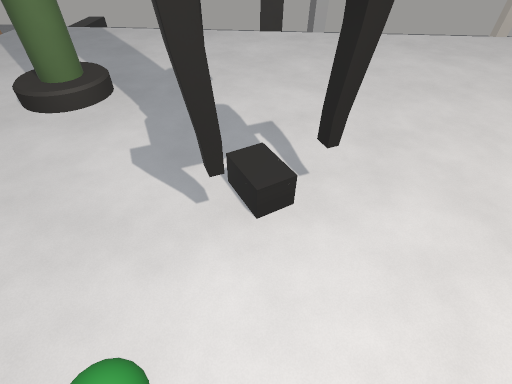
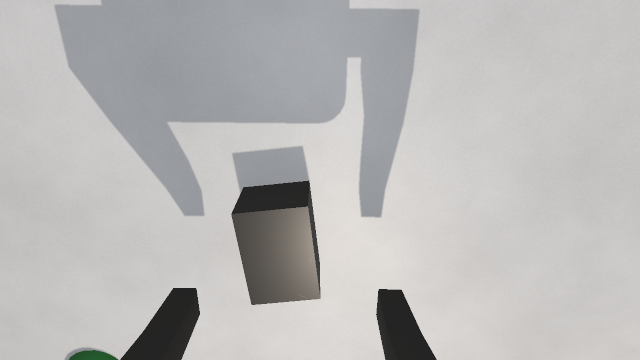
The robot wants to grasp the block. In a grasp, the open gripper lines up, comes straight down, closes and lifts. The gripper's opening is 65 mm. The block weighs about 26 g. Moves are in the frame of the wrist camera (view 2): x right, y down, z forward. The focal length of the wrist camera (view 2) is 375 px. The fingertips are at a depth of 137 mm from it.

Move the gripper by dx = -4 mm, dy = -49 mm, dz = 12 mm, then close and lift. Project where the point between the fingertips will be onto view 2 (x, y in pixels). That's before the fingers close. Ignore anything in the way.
[279, 167]

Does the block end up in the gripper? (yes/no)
no

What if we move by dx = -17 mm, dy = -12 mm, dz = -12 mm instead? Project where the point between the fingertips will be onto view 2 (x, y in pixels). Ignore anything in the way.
[235, 277]
